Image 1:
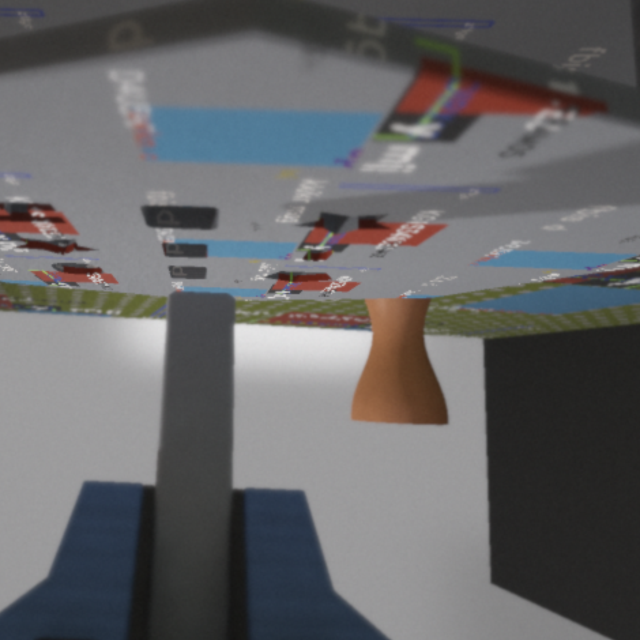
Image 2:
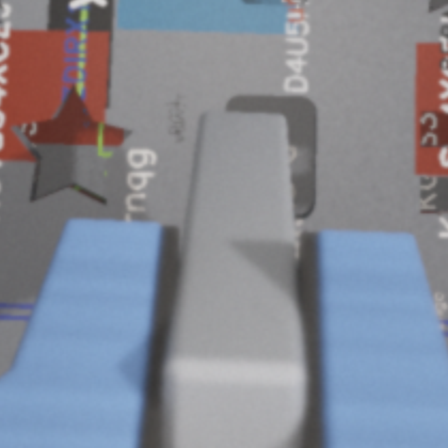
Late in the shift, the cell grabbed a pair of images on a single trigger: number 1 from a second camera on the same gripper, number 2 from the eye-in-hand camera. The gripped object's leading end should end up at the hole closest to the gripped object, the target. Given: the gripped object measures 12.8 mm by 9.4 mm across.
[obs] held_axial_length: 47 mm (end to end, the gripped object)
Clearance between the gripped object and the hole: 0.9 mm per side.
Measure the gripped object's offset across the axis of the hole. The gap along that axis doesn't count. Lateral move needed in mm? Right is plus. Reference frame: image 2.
3 mm
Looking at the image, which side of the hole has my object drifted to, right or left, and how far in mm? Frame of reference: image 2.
Left, 3 mm
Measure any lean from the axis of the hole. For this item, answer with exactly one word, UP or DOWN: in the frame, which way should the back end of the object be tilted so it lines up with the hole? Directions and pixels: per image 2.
UP
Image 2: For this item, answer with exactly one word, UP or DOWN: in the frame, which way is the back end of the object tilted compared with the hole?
DOWN
